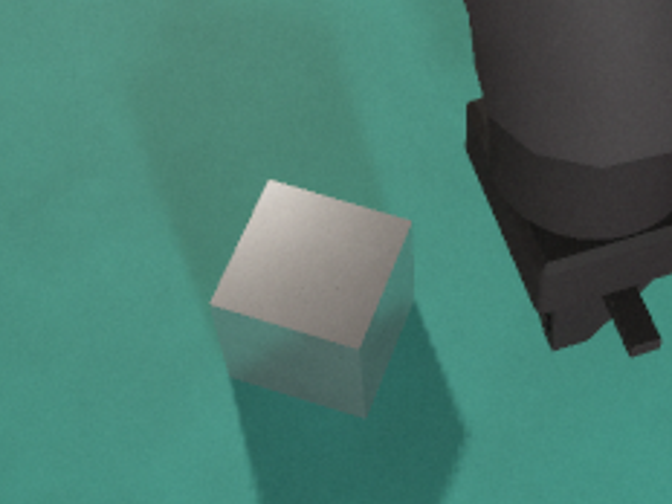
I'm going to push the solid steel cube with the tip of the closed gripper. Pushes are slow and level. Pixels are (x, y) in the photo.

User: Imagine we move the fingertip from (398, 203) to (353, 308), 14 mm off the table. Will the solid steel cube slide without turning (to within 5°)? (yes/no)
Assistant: no
